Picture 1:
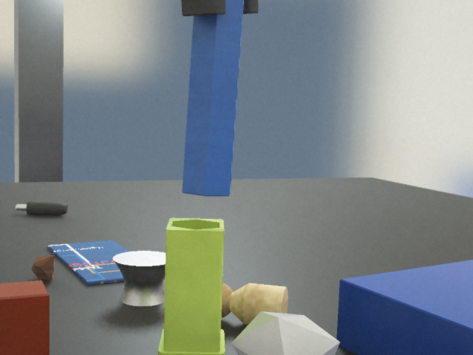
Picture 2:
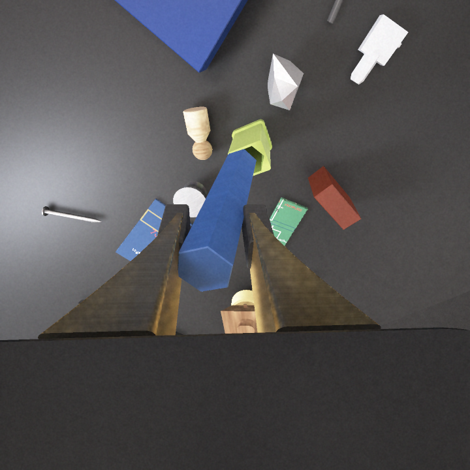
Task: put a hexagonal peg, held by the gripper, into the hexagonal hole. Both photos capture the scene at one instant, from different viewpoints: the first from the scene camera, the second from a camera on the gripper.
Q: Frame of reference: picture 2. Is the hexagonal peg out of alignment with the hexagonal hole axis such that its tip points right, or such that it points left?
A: Right
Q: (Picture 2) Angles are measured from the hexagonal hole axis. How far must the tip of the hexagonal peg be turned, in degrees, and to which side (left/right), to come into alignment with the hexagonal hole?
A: 3 degrees, left
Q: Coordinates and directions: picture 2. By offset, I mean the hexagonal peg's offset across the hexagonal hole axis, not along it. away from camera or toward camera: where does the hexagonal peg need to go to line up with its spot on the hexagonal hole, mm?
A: away from camera, 1 mm
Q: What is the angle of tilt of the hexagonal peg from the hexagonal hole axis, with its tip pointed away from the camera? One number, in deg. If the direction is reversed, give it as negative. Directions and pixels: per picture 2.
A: 1
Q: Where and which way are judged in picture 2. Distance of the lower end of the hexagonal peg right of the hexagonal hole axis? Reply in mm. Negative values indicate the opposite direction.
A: -6
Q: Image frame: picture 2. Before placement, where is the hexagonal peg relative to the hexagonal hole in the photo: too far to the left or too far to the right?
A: It's too far to the left.
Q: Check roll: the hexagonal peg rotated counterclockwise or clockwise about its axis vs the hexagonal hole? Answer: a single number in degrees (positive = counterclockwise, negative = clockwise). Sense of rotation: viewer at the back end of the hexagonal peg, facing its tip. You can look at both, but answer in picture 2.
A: -3
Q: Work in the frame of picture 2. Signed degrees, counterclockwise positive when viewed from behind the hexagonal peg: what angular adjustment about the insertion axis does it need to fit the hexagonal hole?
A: +3
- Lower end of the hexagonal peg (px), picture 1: (206, 193)
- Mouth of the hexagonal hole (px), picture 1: (195, 224)
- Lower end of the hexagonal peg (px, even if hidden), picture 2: (240, 164)
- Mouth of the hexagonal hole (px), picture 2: (249, 161)
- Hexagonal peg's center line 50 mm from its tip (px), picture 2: (229, 196)
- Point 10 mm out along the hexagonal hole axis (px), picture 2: (248, 166)
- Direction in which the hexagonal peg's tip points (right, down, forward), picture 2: [0.14, -0.56, 0.82]
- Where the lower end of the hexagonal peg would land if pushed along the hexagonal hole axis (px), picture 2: (242, 158)
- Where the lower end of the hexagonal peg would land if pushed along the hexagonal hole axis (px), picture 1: (205, 222)
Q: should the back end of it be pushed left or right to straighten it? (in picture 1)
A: left
